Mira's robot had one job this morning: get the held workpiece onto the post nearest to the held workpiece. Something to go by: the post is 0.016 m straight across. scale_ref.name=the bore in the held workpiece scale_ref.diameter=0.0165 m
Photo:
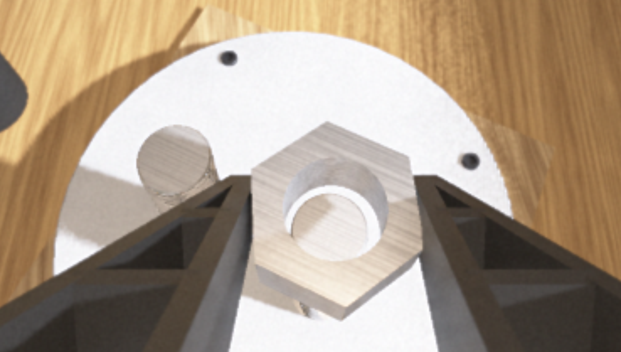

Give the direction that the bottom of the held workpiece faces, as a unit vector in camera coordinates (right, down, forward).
[-0.05, 0.50, 0.86]
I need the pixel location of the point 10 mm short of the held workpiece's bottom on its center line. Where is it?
x=334, y=214
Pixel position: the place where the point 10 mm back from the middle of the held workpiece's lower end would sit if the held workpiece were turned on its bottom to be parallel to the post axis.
x=334, y=214
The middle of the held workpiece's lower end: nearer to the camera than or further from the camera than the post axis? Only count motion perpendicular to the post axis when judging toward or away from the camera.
Nearer
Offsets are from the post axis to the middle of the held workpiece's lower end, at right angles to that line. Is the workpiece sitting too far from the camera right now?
No
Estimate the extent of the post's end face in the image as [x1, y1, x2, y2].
[292, 194, 365, 267]
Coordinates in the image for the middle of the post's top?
x=329, y=229
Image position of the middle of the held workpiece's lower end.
x=331, y=231
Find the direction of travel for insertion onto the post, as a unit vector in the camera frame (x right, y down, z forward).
[-0.05, 0.50, 0.86]
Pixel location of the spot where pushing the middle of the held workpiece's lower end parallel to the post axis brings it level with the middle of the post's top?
x=328, y=255
